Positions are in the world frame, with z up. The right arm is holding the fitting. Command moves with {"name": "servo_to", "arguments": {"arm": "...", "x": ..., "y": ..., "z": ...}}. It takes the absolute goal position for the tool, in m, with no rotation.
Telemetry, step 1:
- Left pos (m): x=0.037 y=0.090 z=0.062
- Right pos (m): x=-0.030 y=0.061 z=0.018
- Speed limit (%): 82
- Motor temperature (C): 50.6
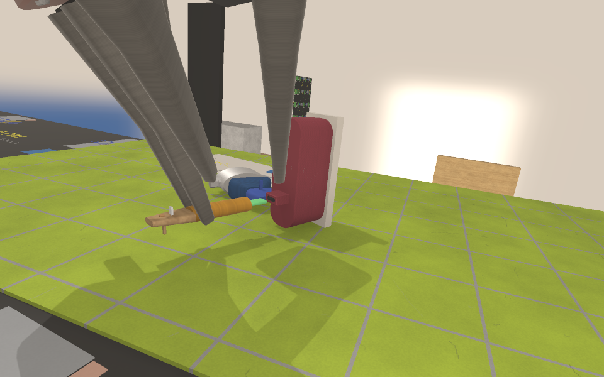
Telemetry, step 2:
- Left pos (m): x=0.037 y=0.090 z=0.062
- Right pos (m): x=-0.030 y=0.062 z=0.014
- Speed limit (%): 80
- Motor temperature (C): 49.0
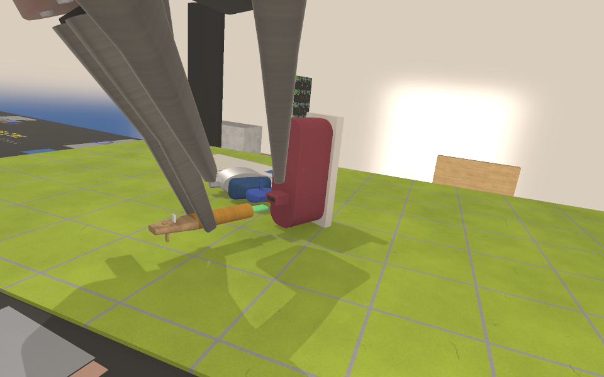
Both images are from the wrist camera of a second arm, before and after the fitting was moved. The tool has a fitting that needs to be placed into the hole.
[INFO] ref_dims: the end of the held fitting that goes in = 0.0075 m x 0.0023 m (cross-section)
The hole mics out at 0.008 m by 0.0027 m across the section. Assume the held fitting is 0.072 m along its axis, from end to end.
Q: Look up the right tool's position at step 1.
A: x=-0.030 y=0.061 z=0.018
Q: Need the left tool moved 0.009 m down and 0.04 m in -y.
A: {"name": "servo_to", "arguments": {"arm": "left", "x": 0.037, "y": 0.050, "z": 0.053}}
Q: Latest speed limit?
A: 80%
